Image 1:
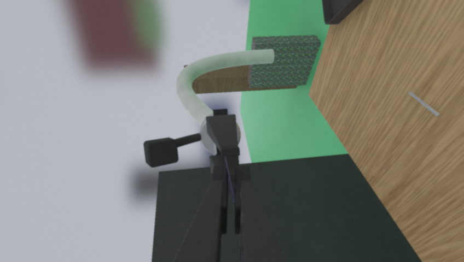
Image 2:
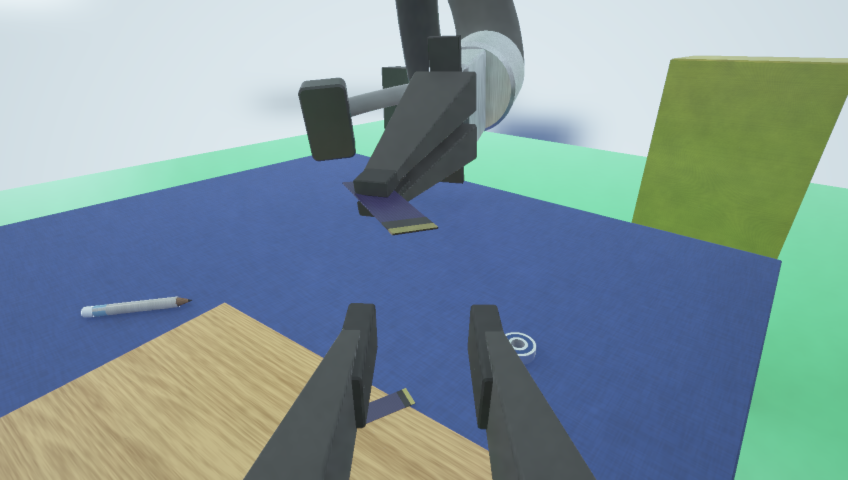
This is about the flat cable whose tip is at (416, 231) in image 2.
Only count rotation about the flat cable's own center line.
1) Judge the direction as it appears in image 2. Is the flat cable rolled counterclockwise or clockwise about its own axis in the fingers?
Clockwise
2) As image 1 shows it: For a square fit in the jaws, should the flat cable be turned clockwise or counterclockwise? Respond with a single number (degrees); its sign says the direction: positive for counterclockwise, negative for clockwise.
-13
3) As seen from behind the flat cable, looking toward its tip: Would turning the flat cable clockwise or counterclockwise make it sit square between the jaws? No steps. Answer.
Clockwise
